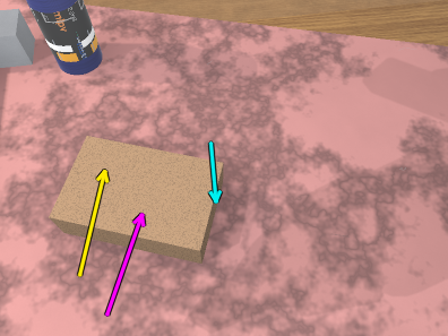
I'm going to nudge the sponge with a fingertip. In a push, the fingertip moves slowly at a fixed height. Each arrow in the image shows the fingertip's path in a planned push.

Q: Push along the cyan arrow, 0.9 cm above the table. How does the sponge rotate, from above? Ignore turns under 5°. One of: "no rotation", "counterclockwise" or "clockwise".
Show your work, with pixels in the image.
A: The push goes from (211, 143) to (216, 201).
In the image, it goes mostly down.
The center of mass is at (143, 198).
The push's line passes right of the center of mass.
Pushing down, right of the center of mass, turns it clockwise.
Answer: clockwise
